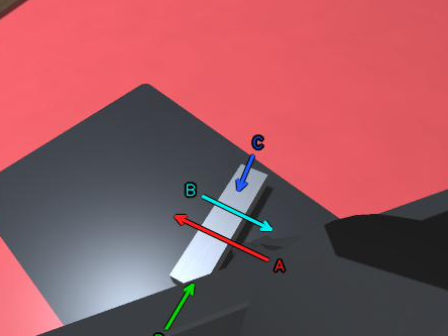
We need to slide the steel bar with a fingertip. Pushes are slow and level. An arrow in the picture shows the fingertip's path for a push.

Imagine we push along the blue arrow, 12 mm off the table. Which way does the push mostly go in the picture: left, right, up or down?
down

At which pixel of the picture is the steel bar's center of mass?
[223, 225]

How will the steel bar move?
It slides along with almost no turn.
